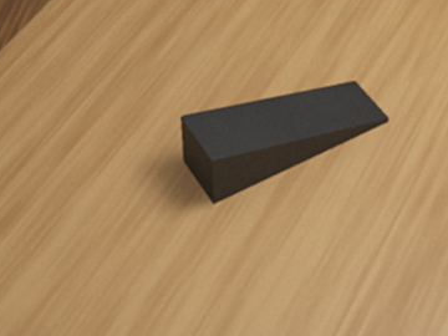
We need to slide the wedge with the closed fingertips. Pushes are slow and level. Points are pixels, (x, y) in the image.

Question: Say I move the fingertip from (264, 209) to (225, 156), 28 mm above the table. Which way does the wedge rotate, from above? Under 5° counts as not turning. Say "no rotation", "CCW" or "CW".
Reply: CW
